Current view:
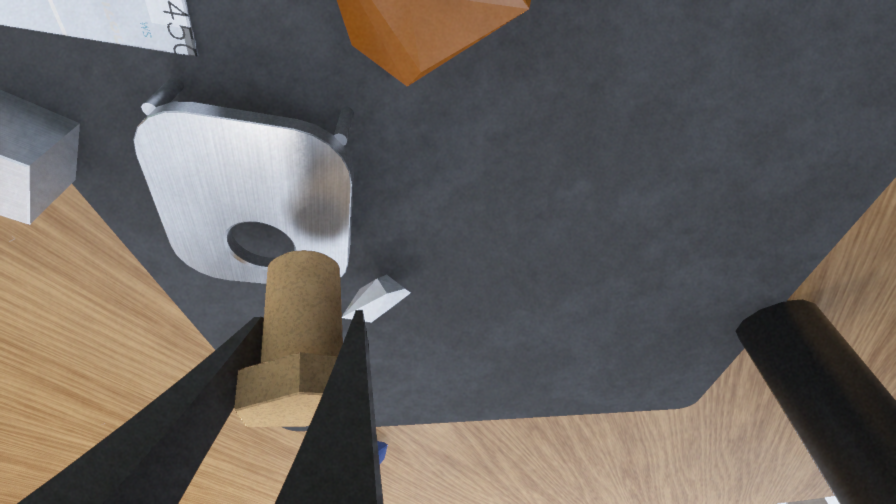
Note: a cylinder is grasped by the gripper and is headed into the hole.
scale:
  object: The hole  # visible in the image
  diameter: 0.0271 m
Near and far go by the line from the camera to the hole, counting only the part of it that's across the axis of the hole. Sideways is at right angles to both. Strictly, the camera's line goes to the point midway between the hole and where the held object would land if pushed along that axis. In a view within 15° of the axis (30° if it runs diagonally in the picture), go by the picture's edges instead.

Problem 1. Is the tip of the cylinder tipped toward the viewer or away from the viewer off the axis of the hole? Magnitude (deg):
Toward, 7°

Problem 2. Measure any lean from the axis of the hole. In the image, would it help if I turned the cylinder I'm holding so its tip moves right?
Yes

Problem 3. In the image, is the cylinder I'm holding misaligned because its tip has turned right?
No

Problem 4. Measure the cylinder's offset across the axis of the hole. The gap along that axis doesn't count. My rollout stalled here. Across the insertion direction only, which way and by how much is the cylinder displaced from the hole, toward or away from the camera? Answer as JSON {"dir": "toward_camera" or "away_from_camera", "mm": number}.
{"dir": "toward_camera", "mm": 12}

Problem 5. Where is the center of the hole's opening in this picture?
x=260, y=247

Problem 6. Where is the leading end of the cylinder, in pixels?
x=304, y=266

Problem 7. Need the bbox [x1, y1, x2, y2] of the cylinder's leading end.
[273, 250, 334, 280]

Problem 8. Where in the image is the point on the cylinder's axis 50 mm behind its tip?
x=302, y=394

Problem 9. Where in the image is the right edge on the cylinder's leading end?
x=333, y=269

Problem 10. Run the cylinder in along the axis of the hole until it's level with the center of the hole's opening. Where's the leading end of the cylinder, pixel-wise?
x=311, y=241

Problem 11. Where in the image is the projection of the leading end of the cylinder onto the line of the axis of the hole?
x=250, y=272

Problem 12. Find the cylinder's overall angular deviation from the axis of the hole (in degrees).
14°
